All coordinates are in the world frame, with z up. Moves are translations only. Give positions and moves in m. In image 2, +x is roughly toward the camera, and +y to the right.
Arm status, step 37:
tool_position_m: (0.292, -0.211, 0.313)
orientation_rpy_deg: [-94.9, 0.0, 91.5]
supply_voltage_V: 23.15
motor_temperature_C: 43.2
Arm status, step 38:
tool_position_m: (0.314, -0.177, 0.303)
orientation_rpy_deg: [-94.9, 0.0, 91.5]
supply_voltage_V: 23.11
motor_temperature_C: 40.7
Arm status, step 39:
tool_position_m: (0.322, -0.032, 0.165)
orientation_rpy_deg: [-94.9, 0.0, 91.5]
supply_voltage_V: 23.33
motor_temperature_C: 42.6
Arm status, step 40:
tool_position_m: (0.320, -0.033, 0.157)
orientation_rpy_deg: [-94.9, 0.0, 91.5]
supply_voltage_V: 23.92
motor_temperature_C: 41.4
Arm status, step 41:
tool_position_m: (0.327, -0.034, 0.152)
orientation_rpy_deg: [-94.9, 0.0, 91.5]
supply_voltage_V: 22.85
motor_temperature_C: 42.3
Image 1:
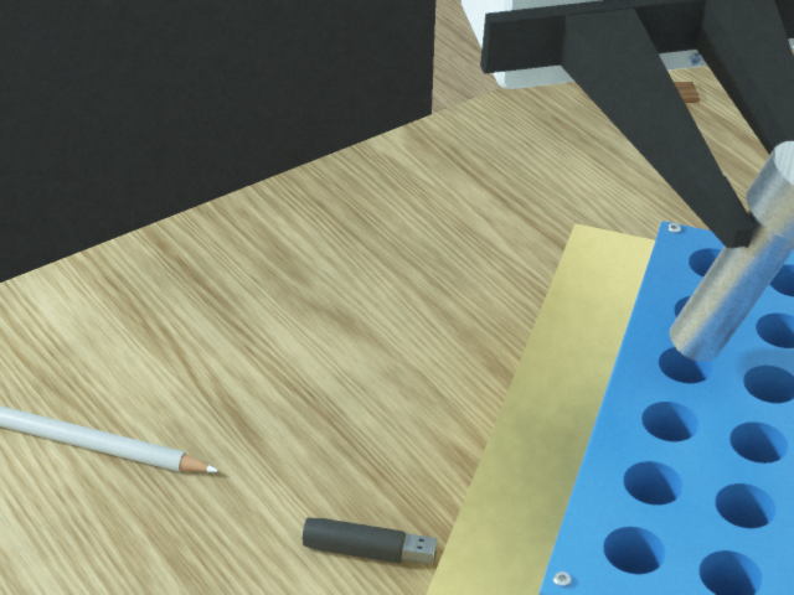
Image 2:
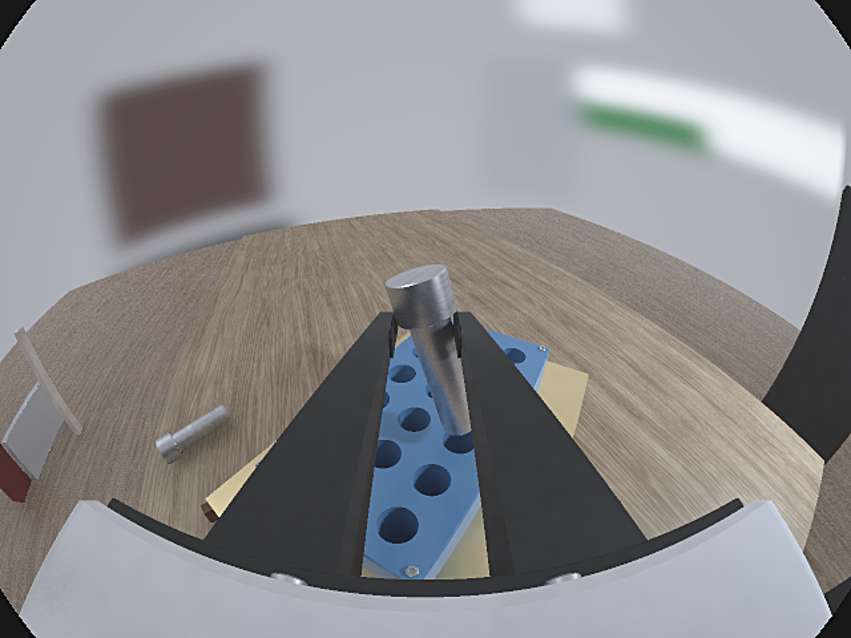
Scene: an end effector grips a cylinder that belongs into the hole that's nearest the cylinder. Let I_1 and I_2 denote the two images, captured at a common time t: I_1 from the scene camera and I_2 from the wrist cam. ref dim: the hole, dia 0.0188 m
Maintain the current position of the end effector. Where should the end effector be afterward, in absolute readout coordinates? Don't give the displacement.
(0.327, -0.034, 0.152)
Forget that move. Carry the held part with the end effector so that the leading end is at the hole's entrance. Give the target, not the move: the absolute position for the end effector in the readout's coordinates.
(0.329, -0.034, 0.141)
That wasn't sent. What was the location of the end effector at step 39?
(0.322, -0.032, 0.165)
